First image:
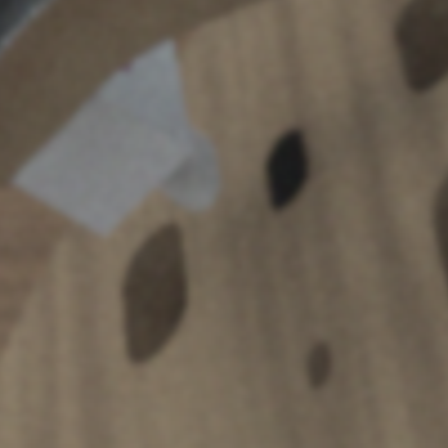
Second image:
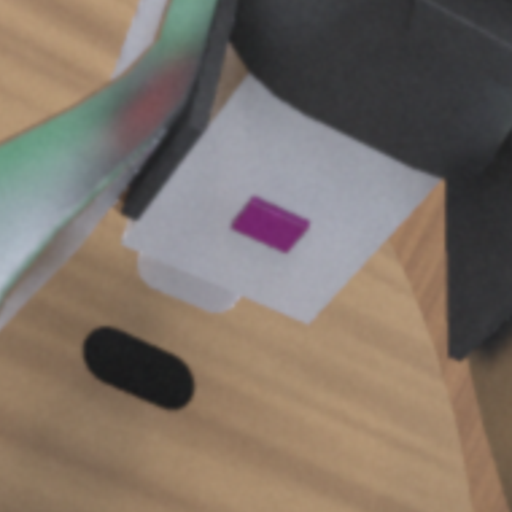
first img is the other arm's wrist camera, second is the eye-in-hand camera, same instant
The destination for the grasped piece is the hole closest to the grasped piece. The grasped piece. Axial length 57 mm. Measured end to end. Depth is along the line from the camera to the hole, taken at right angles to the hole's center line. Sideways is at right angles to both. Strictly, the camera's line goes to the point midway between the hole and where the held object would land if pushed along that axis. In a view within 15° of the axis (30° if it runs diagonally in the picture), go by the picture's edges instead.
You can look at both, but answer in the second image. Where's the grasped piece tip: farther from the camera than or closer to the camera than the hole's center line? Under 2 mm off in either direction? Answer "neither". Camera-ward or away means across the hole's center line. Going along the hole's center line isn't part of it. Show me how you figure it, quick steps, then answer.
The second image: tip at (185, 281), hole at (139, 368)
The first image: tip at (202, 175), hole at (286, 168)
Let g be the gap along the axis, d the offset away from the second image's camera, and s the offset to the right in the second image
s ≈ -2.6 mm
In the second image it looks 7.9 mm out along the axis: 0.66 g + 0.75 d + 0.01 s = 7.9
In the first image it looks 6.5 mm out along the axis: 0.89 g + 0.35 d + 0.29 s = 6.5
Solving: g = 6.1 mm, d = 5.2 mm
Final answer: farther

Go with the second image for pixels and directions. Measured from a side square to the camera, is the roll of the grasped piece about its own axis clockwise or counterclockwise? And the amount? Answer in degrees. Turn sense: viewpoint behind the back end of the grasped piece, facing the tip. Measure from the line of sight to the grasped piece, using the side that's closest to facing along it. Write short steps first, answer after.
Across its tip, its midline runs from (138, 262) to (230, 301)
Square to the camera, that would run from (145, 249) to (224, 314)
So it's rolled about 21° counterclockwise
Final answer: counterclockwise, 21°

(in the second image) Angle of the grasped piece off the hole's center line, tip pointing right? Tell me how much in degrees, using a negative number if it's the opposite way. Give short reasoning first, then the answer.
Tip at (185, 281)
30 mm back along its center line: (353, 74)
If it were straight, that would be at (374, 87)
The difference has a component of 23.5 px left
At about 12.04 px/mm, that's 23.5 / 12.04 = 2.0 mm
Its back end leans asin(2.0 / 30) = 4° that way, so its tip points right
Final answer: 4
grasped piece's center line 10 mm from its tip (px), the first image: (127, 129)
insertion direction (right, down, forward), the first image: [0.78, 0.49, 0.38]
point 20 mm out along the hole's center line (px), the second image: (259, 248)
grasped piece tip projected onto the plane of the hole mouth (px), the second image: (152, 315)
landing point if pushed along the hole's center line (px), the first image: (247, 205)

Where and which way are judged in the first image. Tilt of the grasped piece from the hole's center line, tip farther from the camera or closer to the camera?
farther

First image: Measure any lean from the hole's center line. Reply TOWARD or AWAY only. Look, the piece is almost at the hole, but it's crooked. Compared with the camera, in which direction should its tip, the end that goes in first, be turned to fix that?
TOWARD
